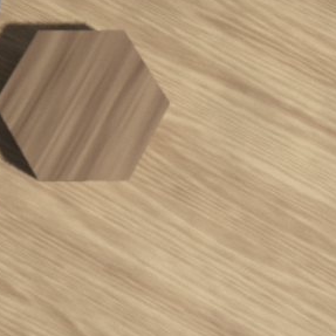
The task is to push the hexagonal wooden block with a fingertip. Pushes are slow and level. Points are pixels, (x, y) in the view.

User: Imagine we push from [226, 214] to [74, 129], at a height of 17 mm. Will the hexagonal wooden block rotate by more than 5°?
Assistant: Yes
